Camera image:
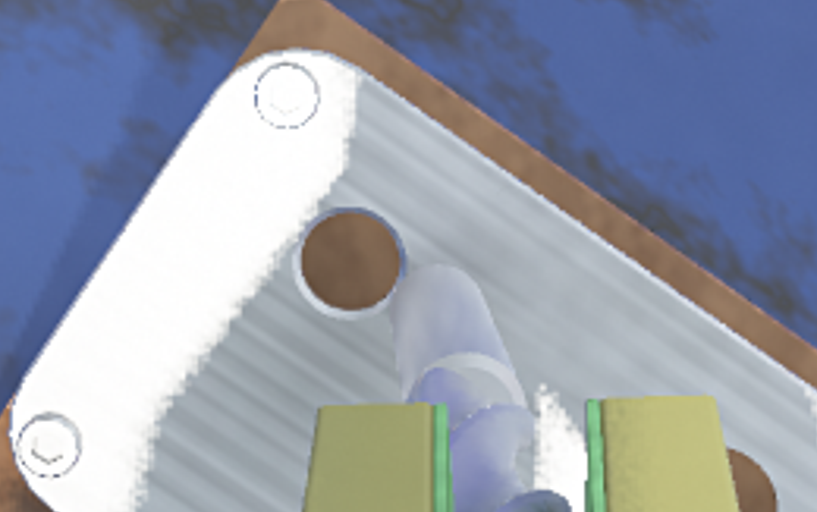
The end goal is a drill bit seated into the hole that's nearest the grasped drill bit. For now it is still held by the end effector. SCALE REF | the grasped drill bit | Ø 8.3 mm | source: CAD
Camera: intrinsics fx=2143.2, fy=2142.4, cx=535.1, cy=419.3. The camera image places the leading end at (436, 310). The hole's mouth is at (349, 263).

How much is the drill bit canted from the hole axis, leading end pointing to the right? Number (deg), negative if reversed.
-5

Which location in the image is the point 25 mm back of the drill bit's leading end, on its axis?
(454, 370)

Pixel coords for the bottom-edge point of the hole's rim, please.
(350, 312)

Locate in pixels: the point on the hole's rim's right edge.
(399, 263)

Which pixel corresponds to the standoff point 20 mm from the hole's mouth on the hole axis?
(332, 302)

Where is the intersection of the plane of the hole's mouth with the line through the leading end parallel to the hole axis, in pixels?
(439, 294)

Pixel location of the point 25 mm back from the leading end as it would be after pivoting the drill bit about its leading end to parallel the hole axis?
(426, 369)
